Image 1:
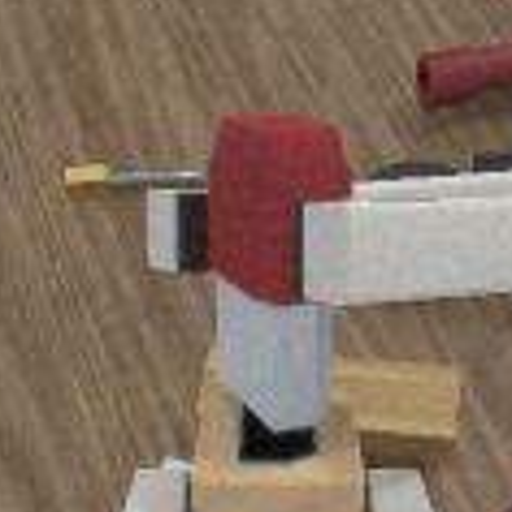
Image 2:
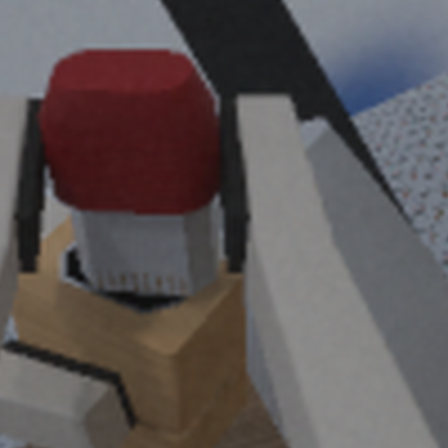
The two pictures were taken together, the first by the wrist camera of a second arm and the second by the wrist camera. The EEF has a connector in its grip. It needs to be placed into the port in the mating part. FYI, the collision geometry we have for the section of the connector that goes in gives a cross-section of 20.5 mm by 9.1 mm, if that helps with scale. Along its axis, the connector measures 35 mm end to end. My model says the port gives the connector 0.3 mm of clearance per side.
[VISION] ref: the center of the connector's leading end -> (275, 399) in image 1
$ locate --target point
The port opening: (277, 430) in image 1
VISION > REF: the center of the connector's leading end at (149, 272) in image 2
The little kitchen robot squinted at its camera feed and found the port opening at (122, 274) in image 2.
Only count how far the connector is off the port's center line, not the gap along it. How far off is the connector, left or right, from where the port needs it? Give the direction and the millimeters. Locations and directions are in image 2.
4 mm right
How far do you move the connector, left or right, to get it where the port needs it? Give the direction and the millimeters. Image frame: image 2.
4 mm left
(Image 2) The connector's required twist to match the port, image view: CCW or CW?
CW
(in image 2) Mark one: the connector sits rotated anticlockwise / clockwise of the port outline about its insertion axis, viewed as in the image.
anticlockwise
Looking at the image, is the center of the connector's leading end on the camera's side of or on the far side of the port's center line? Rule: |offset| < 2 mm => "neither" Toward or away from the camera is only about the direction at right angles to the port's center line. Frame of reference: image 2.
camera's side
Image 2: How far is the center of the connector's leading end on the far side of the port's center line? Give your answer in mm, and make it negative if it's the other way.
-3
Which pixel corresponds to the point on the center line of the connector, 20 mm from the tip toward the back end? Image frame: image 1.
(277, 251)
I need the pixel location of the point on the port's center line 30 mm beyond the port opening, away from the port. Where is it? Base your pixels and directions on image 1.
(277, 194)
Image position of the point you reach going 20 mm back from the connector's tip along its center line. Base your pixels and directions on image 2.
(134, 164)
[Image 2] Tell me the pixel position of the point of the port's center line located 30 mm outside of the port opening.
(100, 109)
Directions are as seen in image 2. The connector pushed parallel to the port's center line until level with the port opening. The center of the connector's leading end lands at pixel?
(150, 284)
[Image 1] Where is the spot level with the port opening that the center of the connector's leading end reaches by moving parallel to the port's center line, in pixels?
(275, 416)
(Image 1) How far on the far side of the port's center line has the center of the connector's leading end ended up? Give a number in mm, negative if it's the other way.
5
